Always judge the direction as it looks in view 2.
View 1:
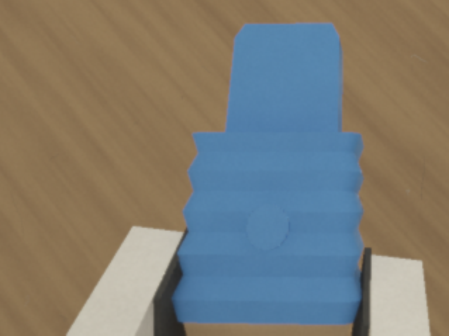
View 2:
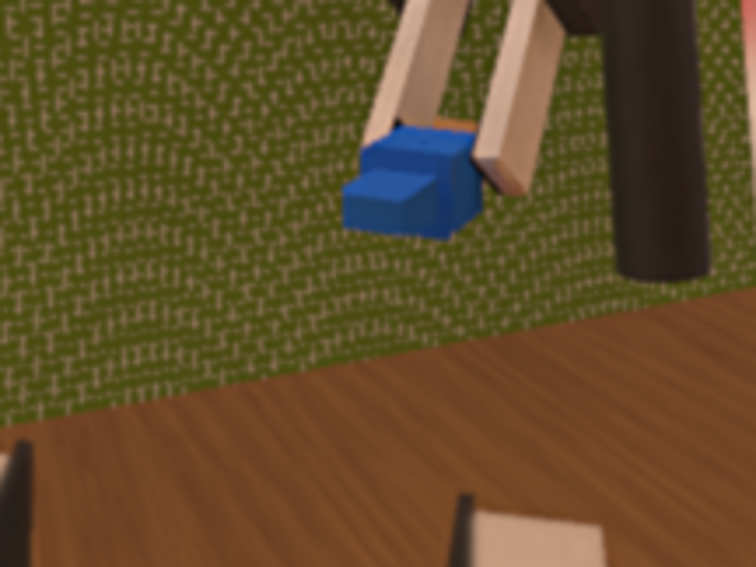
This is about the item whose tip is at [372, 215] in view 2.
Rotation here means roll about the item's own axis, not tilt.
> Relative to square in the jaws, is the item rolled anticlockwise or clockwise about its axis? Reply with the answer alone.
Clockwise
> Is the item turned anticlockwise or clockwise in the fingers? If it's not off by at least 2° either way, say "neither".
Clockwise
